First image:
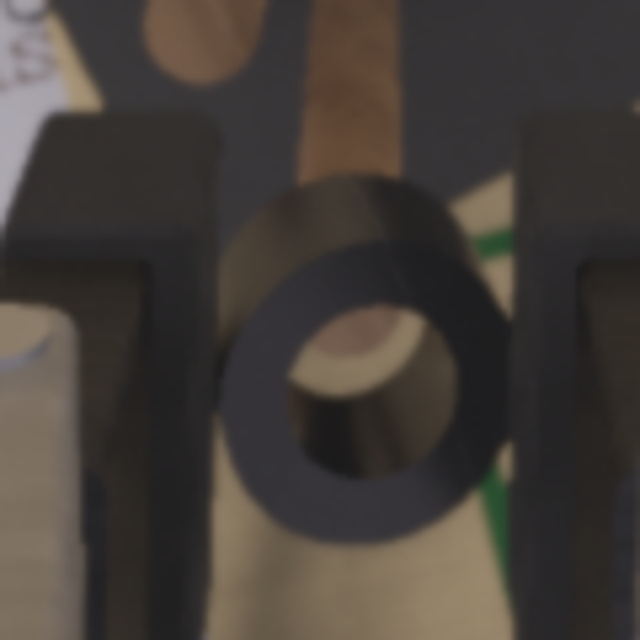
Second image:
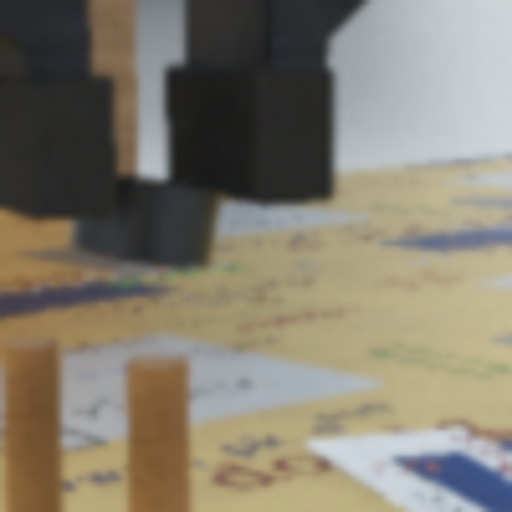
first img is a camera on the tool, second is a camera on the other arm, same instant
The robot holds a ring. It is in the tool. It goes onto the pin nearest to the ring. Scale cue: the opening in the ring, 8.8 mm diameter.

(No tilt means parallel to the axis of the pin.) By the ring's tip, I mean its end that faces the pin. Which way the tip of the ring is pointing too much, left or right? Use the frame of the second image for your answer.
It points too much to the left.

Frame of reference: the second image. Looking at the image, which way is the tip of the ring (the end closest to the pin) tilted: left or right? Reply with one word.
left

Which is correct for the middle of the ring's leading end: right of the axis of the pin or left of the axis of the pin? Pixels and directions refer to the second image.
left

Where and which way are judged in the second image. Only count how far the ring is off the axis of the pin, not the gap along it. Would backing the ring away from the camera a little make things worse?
Yes
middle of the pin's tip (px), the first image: (346, 301)
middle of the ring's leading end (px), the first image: (346, 312)
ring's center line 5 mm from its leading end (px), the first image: (361, 359)
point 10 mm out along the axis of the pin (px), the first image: (344, 388)
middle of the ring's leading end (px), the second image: (139, 257)
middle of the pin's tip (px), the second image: (157, 361)
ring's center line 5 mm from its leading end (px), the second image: (146, 211)
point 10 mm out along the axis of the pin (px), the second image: (155, 268)
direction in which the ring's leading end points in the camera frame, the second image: [-0.14, 0.99, 0.04]
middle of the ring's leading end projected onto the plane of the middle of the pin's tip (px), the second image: (142, 354)
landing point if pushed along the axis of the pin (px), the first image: (348, 226)
